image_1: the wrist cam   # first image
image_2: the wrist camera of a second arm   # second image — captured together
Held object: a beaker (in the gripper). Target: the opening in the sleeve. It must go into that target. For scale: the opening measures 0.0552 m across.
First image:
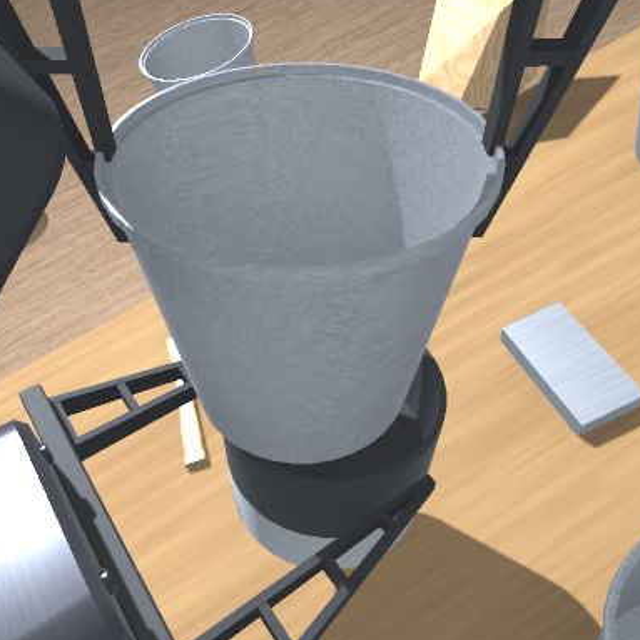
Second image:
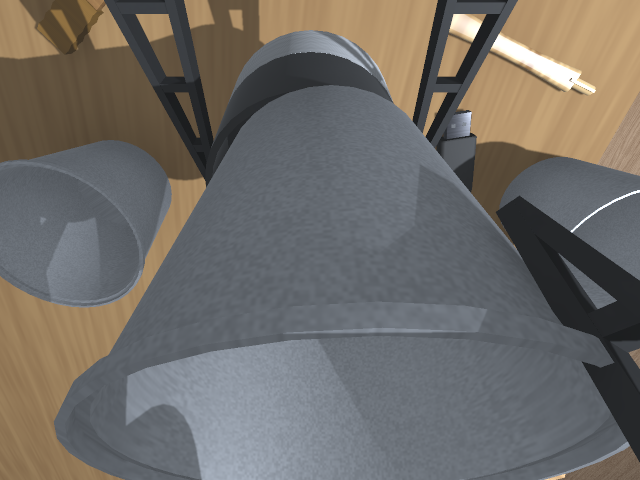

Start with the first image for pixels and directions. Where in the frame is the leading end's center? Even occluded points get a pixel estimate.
(301, 372)
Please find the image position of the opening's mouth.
(331, 384)
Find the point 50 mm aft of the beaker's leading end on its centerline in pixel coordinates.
(299, 202)
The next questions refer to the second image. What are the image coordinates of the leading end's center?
(326, 187)
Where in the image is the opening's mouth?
(310, 195)
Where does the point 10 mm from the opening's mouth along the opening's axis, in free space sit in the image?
(310, 218)
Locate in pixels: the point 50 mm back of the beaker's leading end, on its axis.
(338, 374)
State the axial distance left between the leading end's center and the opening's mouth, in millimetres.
5.0 mm
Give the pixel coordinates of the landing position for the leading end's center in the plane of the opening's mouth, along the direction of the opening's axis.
(326, 176)
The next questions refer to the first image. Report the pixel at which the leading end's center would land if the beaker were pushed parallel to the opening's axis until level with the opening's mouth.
(301, 385)
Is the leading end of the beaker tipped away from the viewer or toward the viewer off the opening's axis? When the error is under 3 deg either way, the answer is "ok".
ok
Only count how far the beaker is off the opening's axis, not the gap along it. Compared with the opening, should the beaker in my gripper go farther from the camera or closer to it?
It should go farther from the camera.
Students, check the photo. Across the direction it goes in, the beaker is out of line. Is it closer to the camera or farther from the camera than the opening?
Closer
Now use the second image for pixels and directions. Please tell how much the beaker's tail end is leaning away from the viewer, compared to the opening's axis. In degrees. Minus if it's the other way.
0
